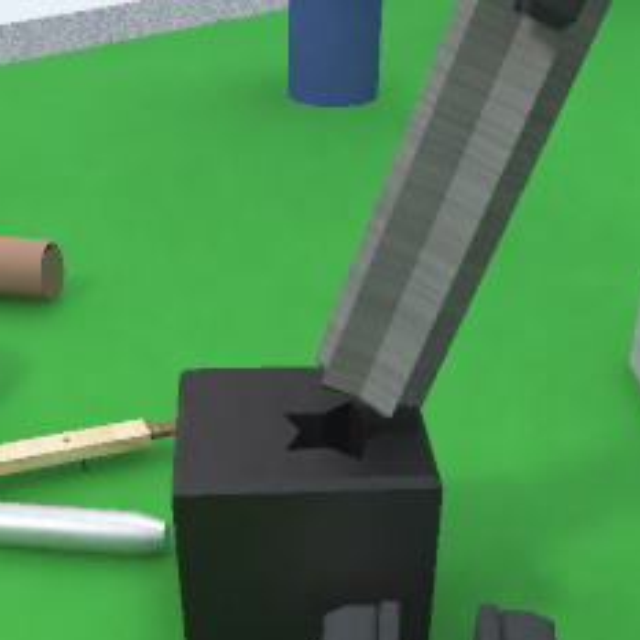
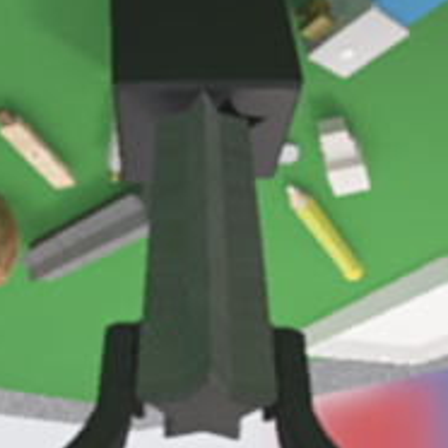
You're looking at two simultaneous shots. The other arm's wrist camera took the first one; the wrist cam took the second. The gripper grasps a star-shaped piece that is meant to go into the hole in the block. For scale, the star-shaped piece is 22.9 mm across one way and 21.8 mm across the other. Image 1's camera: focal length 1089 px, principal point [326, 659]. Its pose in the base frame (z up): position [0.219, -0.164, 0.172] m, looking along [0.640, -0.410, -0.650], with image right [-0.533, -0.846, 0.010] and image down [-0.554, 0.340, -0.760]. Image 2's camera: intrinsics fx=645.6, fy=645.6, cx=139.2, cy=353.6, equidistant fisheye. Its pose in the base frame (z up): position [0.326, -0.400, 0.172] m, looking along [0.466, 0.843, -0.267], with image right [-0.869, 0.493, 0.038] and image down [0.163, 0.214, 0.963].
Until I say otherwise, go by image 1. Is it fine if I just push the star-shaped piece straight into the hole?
Not yet. Tilt the star-shaped piece's rear end 21° left and 7° to the near side, pivoting on its leading end. Shift the star-shaped piece 5 mm left and 7 mm to the near side. Then push it straight in.
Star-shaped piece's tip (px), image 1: [363, 391]
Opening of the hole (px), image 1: [336, 429]
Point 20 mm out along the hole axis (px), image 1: [337, 328]
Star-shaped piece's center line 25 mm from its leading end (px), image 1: [417, 266]
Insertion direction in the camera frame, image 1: [-0.01, 0.76, 0.65]
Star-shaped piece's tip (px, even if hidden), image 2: [201, 127]
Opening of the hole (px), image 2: [223, 126]
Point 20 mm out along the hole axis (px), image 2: [231, 190]
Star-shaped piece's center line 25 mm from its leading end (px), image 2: [203, 187]
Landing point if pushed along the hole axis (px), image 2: [200, 114]
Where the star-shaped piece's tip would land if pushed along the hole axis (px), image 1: [362, 412]
